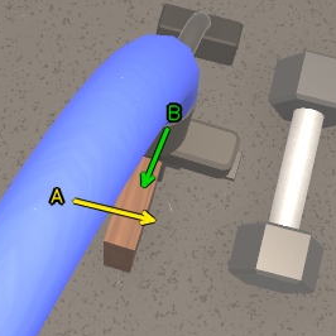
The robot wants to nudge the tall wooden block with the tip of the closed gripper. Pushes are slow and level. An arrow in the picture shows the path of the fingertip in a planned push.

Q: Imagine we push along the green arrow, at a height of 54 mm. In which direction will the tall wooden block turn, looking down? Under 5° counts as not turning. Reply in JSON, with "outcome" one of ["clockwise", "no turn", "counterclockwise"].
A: {"outcome": "no turn"}
